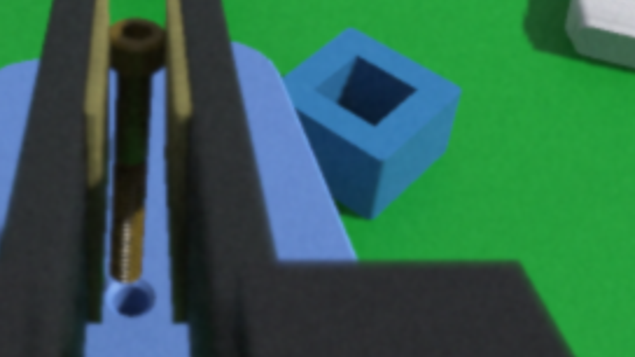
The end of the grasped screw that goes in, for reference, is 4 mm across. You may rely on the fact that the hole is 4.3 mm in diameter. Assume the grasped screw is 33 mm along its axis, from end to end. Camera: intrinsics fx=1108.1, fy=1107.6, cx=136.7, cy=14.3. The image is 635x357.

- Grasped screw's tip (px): (125, 272)
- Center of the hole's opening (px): (130, 297)
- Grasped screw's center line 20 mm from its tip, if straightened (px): (124, 152)

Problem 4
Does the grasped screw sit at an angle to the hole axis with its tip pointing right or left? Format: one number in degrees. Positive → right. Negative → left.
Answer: -2

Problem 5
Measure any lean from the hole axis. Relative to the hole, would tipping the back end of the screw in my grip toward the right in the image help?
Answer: No
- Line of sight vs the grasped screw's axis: 46°
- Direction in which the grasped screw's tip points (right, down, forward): [-0.04, 0.86, 0.51]
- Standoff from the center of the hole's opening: 3.7 mm
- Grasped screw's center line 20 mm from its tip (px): (131, 133)

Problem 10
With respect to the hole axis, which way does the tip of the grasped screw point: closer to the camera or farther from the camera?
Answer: Closer

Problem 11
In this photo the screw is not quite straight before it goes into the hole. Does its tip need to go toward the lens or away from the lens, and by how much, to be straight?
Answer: Away from the lens, 9°
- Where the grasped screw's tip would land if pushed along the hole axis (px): (125, 292)

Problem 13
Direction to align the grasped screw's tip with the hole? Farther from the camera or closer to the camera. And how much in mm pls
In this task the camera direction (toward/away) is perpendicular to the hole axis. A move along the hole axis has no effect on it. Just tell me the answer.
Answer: 0.7 mm closer

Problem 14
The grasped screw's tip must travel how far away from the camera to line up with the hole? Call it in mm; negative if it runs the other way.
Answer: -0.7
